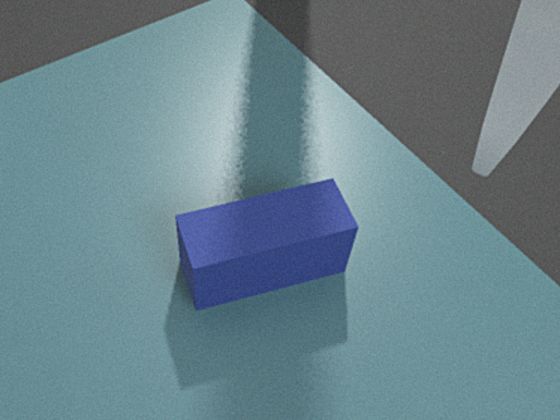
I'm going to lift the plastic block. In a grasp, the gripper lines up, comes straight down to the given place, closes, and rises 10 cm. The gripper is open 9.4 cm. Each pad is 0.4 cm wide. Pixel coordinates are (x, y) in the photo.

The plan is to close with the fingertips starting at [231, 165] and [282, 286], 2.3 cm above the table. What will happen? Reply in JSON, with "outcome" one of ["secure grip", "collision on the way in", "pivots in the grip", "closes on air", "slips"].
{"outcome": "secure grip"}
